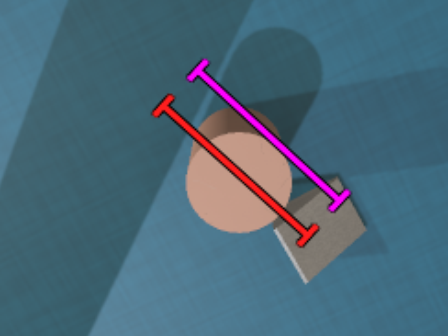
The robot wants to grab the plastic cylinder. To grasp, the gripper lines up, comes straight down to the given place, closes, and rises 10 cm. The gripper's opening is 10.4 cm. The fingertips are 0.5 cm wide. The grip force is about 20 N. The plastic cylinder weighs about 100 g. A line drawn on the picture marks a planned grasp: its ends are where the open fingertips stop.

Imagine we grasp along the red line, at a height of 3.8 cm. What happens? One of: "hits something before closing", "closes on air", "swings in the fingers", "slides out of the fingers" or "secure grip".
secure grip
